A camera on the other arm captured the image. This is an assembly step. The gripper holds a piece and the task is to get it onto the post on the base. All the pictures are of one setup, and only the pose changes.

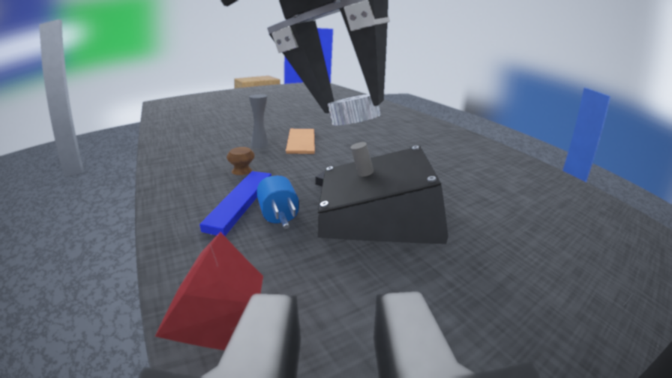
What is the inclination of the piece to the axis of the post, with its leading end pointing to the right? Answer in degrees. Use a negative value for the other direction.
-4
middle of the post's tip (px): [358, 145]
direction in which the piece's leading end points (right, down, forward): [0.22, 0.92, 0.32]

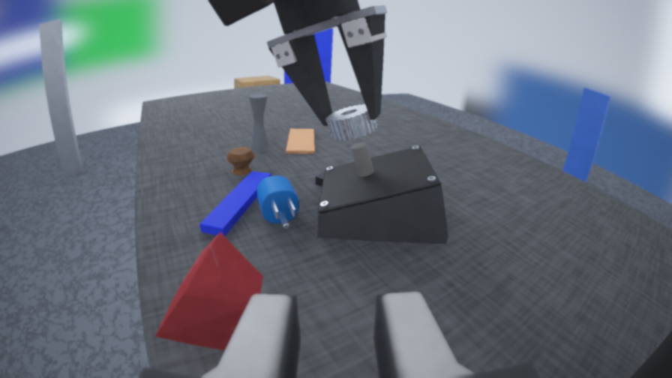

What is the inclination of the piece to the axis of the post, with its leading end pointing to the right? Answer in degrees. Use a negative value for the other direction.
0
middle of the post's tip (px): [358, 145]
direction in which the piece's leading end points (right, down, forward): [0.28, 0.86, 0.43]

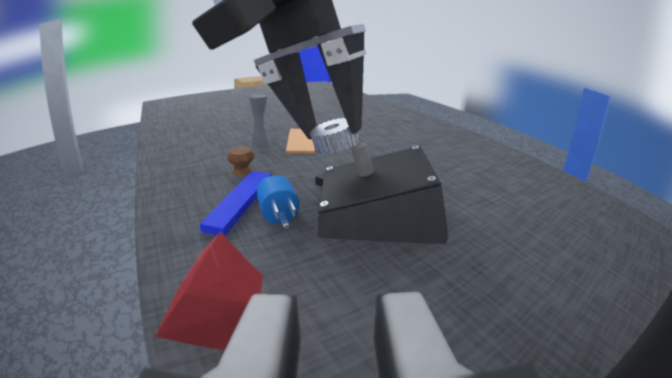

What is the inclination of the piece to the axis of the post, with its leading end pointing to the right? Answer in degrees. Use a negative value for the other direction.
0
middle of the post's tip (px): [358, 145]
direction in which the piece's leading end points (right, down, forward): [0.27, 0.84, 0.46]

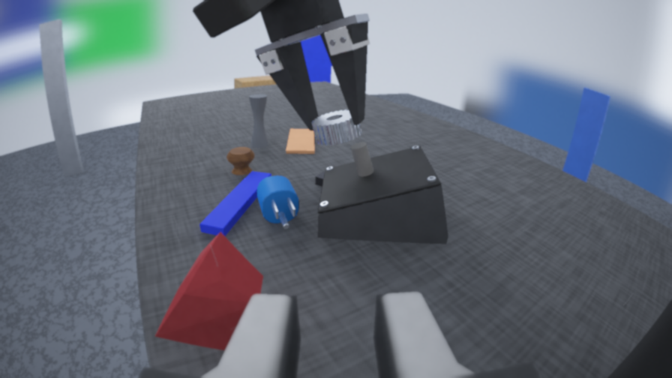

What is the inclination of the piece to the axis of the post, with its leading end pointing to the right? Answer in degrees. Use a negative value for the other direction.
-4
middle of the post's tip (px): [358, 145]
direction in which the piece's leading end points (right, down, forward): [0.21, 0.86, 0.47]
